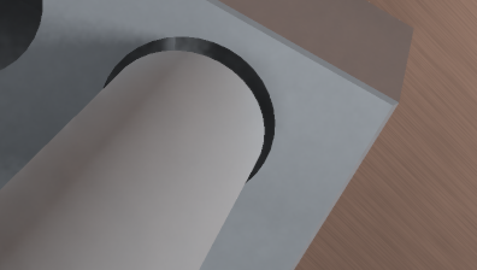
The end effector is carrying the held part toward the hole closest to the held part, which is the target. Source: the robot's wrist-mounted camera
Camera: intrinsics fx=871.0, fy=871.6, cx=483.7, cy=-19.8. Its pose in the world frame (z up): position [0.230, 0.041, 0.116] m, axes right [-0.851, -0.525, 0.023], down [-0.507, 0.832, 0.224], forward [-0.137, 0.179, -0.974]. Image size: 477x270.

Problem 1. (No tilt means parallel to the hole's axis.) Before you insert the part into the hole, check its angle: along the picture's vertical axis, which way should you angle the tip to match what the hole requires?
Down
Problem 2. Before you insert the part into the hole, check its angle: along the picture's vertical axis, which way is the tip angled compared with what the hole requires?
Up
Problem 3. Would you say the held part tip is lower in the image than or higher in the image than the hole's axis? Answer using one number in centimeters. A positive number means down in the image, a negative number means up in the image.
-0.03
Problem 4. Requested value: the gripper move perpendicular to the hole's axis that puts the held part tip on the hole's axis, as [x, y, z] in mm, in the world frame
[0.1, 0.4, 0.0]
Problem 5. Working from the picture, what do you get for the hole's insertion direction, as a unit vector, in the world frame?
[0.00, 0.00, -1.00]
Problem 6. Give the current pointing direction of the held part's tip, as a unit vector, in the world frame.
[0.01, -0.10, -0.99]
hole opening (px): (187, 120)
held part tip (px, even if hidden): (186, 121)
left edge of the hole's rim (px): (99, 121)
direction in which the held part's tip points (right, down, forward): [0.02, -0.31, 0.95]
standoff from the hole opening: 0.12 cm
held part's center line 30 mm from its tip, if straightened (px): (101, 226)
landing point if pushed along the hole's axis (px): (189, 118)
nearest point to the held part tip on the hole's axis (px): (184, 123)
